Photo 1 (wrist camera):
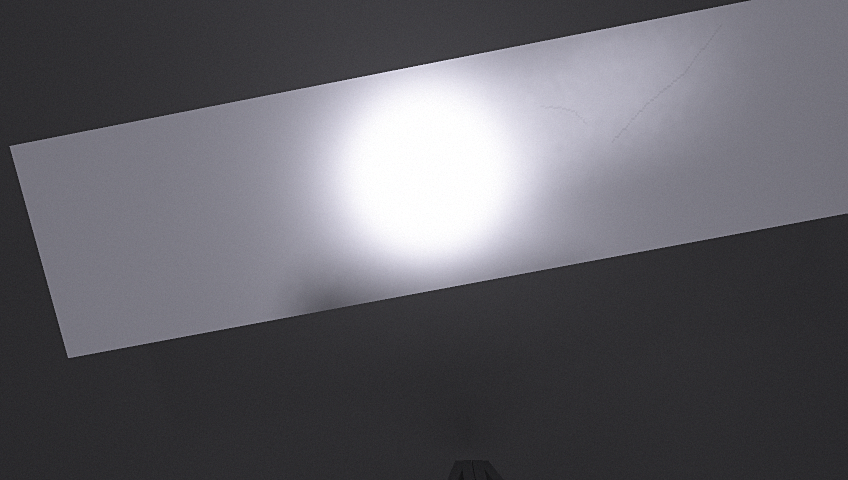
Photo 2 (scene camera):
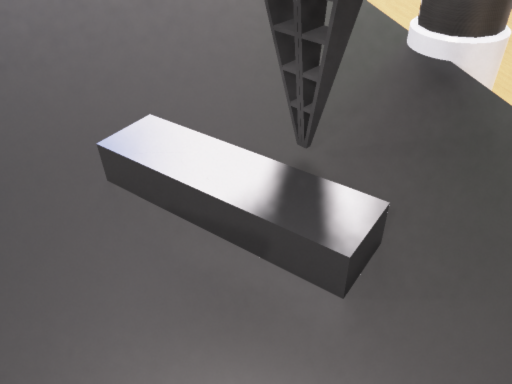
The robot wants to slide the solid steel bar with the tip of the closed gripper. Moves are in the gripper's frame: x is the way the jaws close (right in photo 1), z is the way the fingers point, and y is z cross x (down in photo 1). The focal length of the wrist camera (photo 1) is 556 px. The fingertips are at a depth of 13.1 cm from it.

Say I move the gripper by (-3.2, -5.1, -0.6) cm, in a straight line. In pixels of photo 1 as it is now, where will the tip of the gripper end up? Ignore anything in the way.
(324, 257)

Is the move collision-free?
No

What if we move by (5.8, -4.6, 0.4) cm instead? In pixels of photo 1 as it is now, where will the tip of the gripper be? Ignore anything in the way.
(723, 269)

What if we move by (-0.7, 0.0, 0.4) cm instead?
(440, 459)
